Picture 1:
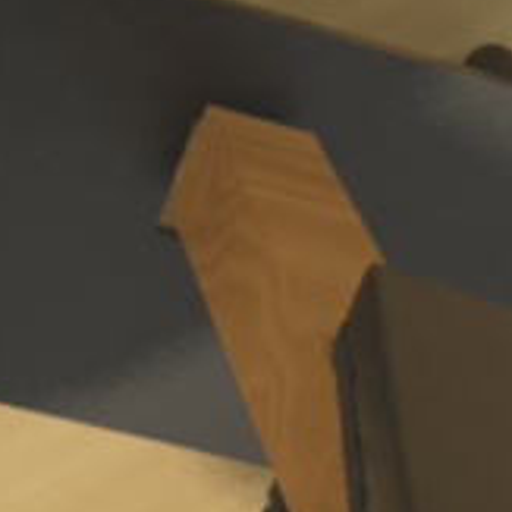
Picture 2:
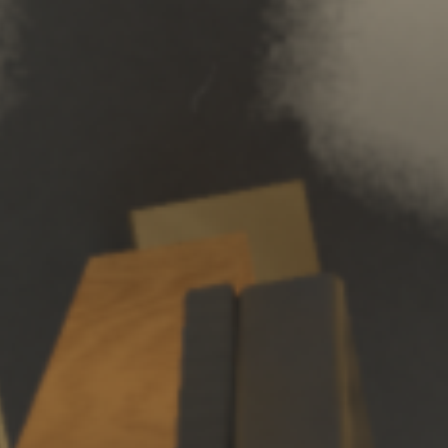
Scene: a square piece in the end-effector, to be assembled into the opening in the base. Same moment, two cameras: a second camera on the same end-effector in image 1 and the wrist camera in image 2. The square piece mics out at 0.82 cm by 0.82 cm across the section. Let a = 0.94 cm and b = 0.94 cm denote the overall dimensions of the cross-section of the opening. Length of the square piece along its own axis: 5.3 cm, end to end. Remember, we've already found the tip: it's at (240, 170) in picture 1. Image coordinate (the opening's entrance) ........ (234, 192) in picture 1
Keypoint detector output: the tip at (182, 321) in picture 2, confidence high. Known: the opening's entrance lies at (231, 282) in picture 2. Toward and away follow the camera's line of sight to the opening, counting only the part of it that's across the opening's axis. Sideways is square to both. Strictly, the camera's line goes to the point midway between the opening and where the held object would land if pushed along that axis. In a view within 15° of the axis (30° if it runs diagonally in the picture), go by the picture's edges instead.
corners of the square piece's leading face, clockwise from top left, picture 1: (208, 104), (313, 134), (272, 233), (168, 205)
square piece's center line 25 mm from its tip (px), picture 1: (315, 329)
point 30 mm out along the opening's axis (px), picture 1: (322, 386)
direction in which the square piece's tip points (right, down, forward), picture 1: [-0.11, -0.45, 0.89]
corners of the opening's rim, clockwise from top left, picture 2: (126, 212), (301, 180), (335, 352), (161, 384)
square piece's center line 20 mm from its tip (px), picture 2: (158, 429)
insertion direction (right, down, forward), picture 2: [0.04, -0.16, 0.99]
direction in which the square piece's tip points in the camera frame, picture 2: [0.03, -0.15, 0.99]
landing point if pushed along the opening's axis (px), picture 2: (185, 310)
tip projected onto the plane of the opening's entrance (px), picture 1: (234, 157)

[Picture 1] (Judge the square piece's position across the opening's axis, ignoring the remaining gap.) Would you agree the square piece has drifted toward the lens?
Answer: Yes

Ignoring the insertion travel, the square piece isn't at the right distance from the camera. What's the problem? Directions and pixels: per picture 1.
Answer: It's too close to the camera.

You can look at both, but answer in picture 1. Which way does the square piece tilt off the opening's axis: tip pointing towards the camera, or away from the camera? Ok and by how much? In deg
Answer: 0 deg

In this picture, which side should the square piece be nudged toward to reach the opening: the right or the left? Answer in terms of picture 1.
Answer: It should be nudged toward the left.
